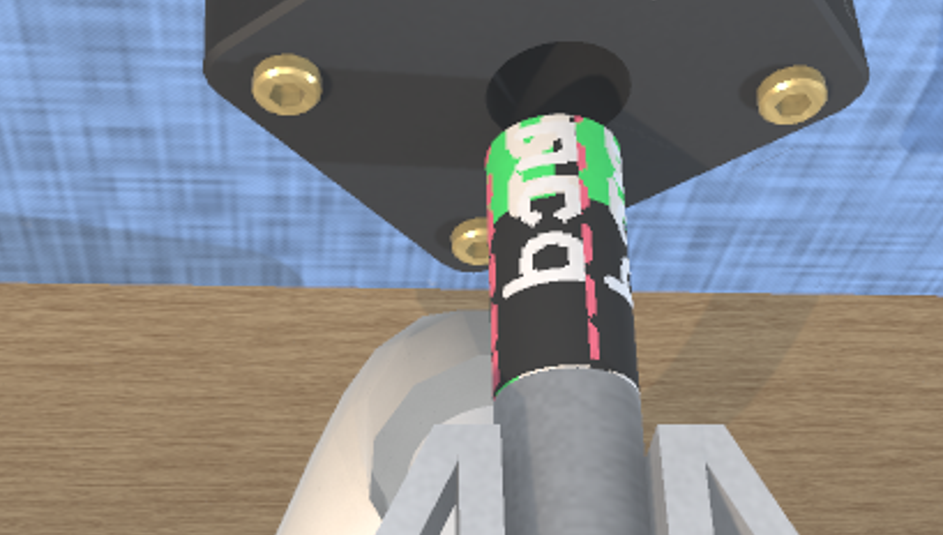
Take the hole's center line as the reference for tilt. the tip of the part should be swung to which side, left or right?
left
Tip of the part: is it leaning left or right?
Right.
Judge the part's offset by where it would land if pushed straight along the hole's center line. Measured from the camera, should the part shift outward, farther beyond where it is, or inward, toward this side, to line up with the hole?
Inward
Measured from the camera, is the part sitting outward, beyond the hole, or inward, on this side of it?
Outward
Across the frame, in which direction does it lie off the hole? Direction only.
left
